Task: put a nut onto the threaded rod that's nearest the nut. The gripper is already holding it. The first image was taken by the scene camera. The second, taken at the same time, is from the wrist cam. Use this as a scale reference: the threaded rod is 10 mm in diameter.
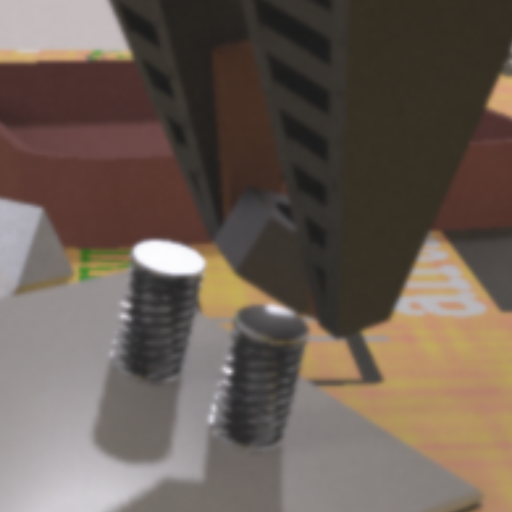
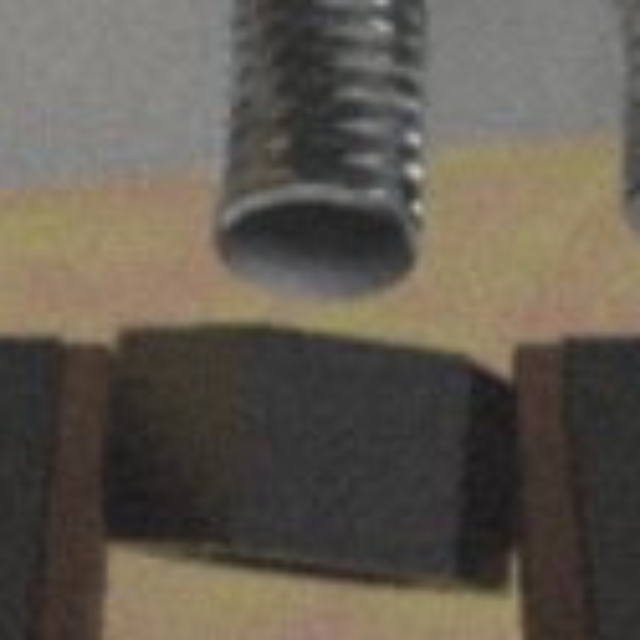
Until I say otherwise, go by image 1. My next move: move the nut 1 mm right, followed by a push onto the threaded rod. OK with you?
Not yet. Tilt the nut's back end 19° left and 10° to the near side, pivoting on its leading end. Then make that move, and push it straight on.
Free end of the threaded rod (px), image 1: [272, 321]
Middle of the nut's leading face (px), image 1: [275, 283]
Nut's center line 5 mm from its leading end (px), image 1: [296, 249]
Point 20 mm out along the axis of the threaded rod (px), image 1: [307, 175]
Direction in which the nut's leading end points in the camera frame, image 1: [-0.54, 0.81, 0.24]
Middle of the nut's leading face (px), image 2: [323, 355]
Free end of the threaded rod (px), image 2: [315, 252]
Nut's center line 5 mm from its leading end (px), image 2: [310, 479]
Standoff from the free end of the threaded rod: 5 mm
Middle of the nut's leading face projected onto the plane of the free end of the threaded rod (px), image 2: [328, 246]
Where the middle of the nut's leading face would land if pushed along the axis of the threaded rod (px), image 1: [266, 319]
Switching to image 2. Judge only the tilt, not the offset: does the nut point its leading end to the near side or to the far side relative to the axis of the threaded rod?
Near side
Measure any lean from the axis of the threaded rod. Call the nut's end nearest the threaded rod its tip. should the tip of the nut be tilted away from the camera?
yes
